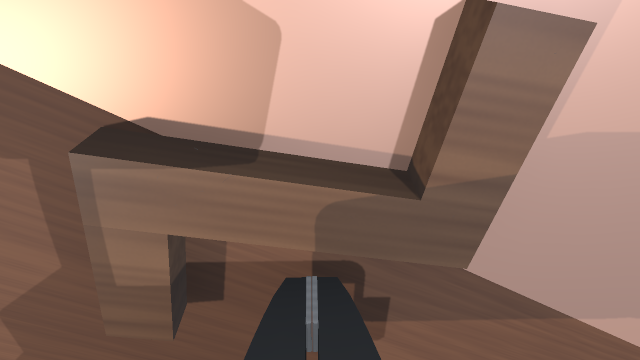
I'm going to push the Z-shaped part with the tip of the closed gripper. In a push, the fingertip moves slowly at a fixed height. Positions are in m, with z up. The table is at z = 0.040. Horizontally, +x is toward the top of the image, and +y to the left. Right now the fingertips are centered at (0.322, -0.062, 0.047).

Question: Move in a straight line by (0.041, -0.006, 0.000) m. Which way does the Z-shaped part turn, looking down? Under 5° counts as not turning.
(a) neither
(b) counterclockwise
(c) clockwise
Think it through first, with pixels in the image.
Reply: The push goes from (311, 290) to (335, 170).
In the image, it goes mostly up.
The center of mass is at (292, 201).
The push's line passes right of the center of mass.
Pushing up, right of the center of mass, turns it counterclockwise.
Answer: b

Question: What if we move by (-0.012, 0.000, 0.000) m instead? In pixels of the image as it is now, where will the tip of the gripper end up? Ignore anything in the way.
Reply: (312, 317)
